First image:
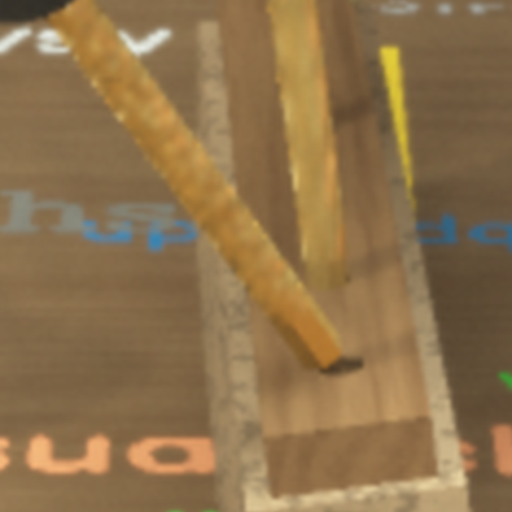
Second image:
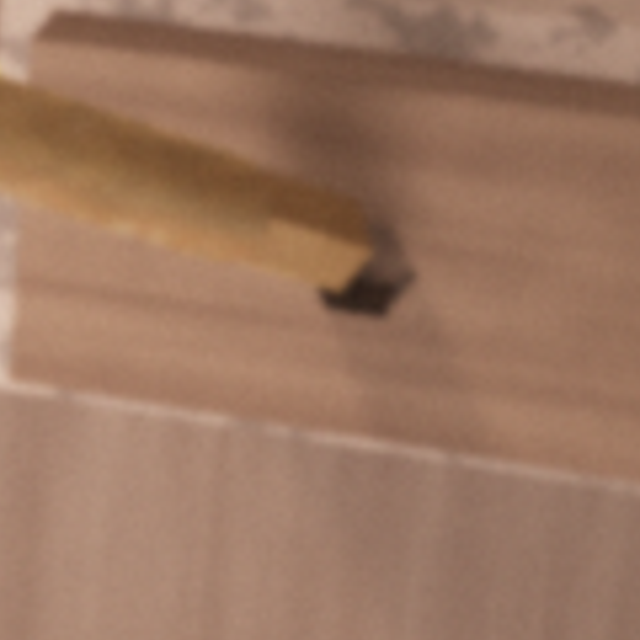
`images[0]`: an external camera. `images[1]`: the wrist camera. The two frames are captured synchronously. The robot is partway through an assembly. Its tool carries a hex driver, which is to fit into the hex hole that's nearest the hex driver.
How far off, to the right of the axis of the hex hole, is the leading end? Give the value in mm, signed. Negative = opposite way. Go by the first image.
-2

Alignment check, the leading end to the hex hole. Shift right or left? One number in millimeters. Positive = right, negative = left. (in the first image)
2

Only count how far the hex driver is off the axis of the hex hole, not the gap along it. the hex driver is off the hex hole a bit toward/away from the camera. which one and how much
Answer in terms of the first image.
toward, 1 mm

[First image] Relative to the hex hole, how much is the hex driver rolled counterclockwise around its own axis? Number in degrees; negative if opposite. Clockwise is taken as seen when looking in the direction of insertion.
-2

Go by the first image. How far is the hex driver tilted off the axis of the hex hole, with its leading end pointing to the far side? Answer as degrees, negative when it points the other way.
28
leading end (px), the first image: (322, 353)
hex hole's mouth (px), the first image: (341, 366)
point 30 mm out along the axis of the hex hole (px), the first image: (311, 126)
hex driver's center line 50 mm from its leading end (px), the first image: (137, 100)
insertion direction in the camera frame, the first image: [0.11, 0.95, 0.28]
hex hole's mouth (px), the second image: (358, 267)
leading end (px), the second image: (329, 240)
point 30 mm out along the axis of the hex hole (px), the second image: (285, 442)
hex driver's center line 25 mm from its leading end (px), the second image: (54, 152)
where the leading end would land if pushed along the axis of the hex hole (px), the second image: (335, 228)
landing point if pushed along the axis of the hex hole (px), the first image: (325, 372)

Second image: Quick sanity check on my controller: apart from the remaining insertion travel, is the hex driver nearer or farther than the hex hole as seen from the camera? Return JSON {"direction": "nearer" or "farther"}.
{"direction": "nearer"}

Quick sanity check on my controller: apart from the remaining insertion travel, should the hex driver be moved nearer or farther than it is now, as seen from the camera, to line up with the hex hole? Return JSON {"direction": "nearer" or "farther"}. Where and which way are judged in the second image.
{"direction": "farther"}
